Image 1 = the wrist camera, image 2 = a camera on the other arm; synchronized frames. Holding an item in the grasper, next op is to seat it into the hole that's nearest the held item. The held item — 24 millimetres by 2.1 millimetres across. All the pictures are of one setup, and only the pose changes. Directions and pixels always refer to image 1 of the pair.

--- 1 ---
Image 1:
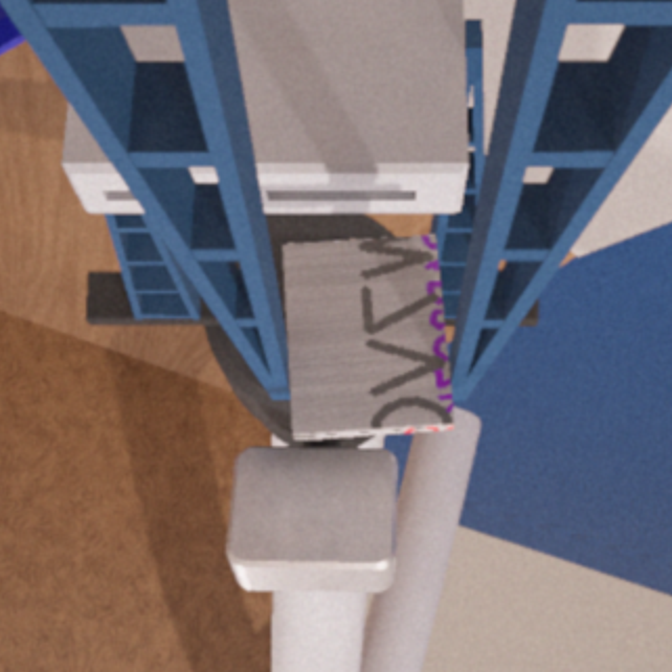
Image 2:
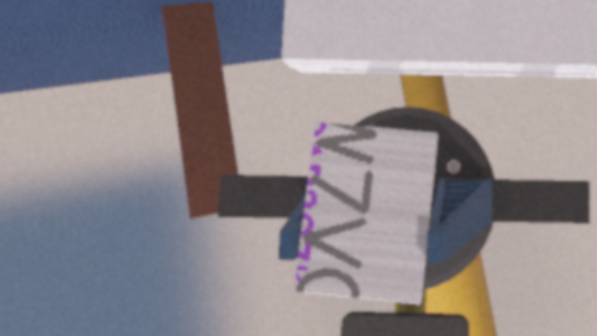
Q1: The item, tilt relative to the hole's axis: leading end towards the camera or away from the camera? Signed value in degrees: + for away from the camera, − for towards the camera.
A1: 0
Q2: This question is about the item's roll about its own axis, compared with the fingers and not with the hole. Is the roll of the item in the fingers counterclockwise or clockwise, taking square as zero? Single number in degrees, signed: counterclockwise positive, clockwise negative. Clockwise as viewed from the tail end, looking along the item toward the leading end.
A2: 0
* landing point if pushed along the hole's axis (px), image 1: (359, 182)
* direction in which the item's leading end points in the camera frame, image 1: [-0.07, -0.96, 0.26]
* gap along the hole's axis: 11 mm

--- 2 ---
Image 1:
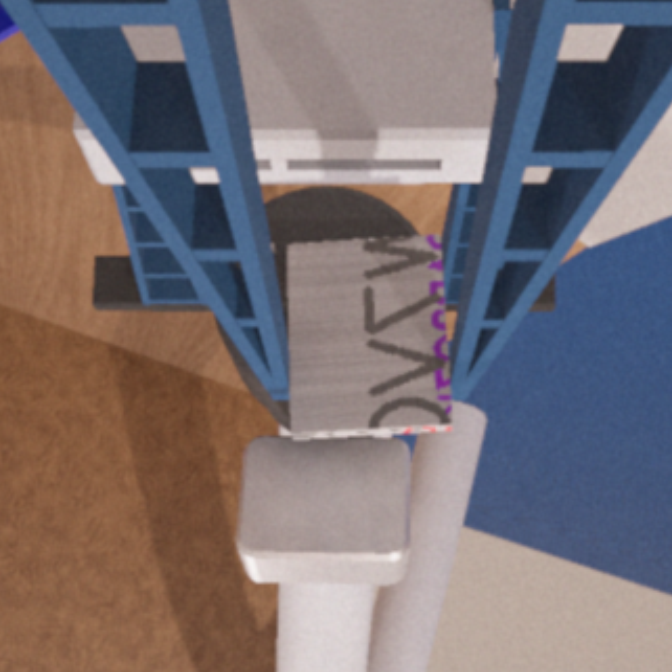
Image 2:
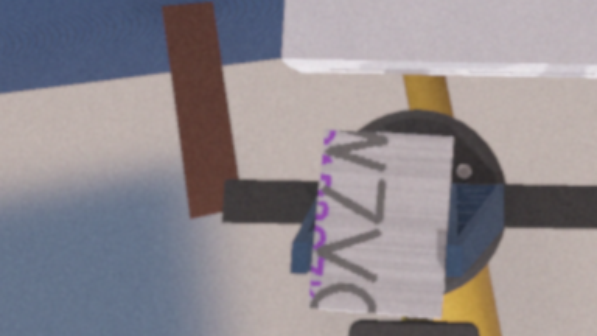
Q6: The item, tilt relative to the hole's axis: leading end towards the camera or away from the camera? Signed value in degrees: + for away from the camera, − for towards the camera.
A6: 0
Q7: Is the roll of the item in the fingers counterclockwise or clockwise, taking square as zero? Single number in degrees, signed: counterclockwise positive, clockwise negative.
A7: 3
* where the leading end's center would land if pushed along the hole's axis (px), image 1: (364, 176)
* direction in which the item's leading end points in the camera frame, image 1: [-0.04, -0.97, 0.26]
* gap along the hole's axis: 12 mm
